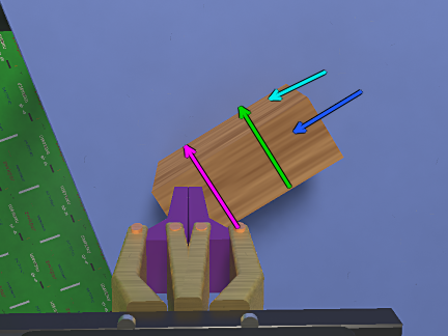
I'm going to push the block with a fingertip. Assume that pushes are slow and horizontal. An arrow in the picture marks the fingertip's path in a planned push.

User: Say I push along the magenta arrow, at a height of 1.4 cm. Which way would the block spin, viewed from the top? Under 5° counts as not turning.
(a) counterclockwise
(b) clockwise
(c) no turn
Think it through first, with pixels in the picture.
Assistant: The push goes from (237, 227) to (186, 147).
In the picture, it goes mostly up.
The center of mass is at (241, 159). Projected to the push's height, it's at (239, 153).
The push's line passes left of the center of mass.
Pushing up, left of the center of mass, turns it clockwise.
Answer: b
